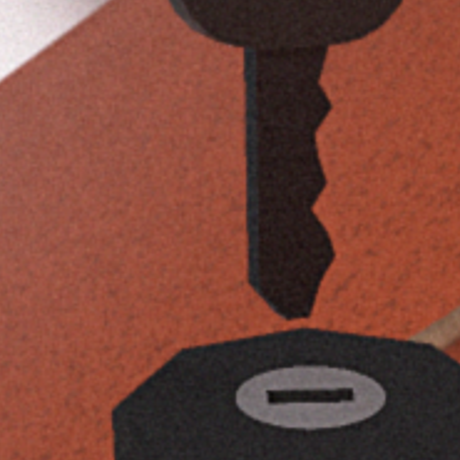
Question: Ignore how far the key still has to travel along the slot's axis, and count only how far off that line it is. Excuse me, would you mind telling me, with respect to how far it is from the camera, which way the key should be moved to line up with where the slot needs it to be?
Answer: Farther from the camera

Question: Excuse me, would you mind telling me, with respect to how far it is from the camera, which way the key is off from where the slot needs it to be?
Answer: Too near the camera

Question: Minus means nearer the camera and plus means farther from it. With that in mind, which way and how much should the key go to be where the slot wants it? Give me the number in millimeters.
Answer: +2.3 mm

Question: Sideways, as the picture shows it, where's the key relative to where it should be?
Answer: Too far left

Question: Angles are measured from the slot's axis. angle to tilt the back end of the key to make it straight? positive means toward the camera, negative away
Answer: +4°

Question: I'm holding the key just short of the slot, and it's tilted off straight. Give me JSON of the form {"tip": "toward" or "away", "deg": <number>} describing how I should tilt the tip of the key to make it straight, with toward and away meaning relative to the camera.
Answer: {"tip": "away", "deg": 4}

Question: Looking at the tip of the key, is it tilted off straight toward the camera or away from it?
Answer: Toward
